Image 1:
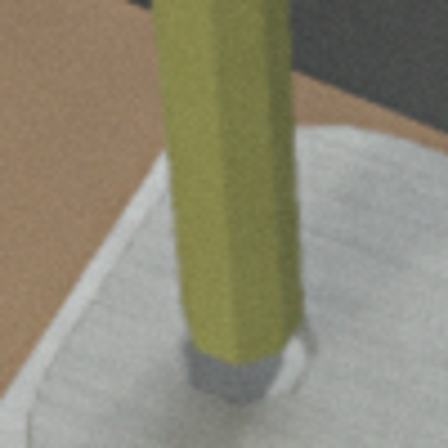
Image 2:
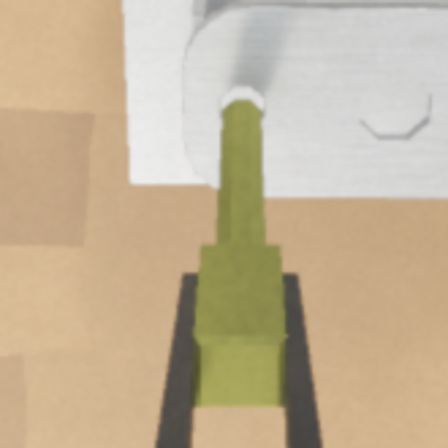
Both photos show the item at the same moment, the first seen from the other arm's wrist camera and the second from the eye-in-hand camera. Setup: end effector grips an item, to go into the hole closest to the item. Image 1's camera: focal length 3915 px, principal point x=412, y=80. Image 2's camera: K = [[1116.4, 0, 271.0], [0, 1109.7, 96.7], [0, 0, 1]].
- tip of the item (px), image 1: x=243, y=314
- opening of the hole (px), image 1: x=247, y=346
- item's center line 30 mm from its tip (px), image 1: x=225, y=74
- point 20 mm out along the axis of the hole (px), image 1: x=236, y=193
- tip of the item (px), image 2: x=241, y=117
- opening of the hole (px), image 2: x=242, y=108
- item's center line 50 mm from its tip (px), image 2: x=240, y=237
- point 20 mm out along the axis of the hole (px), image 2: x=242, y=149
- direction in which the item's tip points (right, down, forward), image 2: [-0.02, -0.43, 0.90]
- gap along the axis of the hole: 4.4 mm
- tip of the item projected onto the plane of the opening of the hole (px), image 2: x=241, y=108
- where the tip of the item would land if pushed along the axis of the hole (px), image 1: x=245, y=346

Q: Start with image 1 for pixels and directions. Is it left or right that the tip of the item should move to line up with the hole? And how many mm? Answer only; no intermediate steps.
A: right, 0.2 mm
